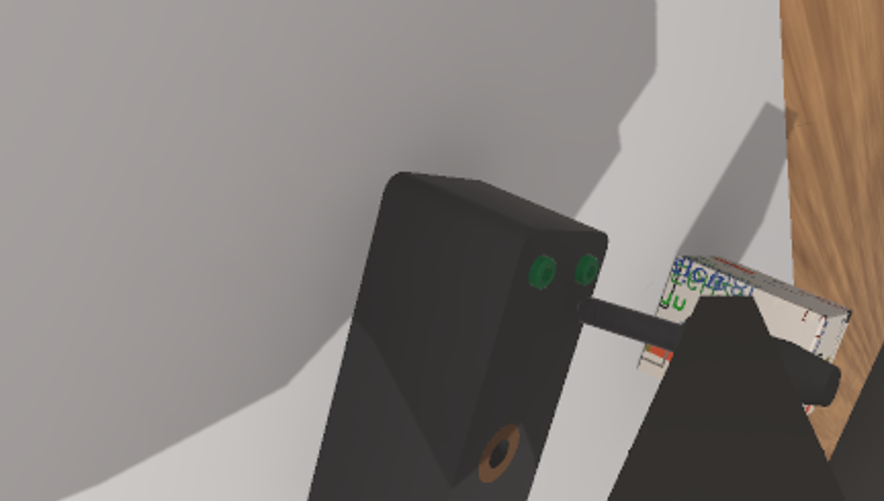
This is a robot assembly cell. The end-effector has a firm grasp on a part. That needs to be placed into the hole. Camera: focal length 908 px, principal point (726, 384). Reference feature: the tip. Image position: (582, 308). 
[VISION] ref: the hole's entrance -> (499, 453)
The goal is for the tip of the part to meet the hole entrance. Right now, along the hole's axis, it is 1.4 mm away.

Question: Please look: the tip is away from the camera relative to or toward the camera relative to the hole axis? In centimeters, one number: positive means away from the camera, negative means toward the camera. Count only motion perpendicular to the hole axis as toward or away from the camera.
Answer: 0.02

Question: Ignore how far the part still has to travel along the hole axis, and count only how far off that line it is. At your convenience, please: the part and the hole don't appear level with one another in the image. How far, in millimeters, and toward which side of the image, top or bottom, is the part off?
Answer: Toward the top, 23.6 mm

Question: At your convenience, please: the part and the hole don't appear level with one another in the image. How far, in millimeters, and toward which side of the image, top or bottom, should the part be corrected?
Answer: Toward the bottom, 23.6 mm

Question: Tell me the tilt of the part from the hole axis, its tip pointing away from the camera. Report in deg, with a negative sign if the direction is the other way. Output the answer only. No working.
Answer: 10

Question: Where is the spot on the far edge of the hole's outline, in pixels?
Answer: (506, 455)

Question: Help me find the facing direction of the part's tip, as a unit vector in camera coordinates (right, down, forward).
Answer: [-0.87, -0.29, 0.41]

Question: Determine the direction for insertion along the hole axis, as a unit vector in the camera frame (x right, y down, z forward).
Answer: [-0.88, -0.40, 0.26]

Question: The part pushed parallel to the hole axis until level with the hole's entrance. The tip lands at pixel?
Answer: (574, 304)

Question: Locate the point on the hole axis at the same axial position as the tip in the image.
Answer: (507, 457)
